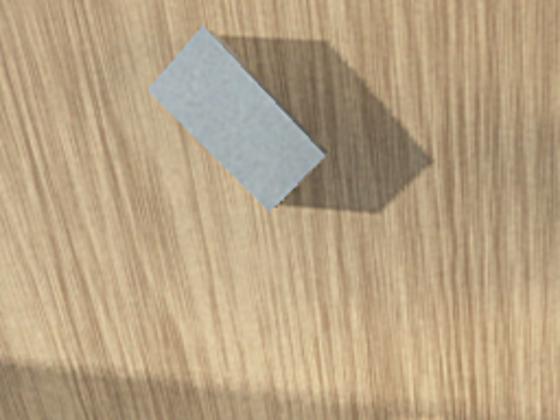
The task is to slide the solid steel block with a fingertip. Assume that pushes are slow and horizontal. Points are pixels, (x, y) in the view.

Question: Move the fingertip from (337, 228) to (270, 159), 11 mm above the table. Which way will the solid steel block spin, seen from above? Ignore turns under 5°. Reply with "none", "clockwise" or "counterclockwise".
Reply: none
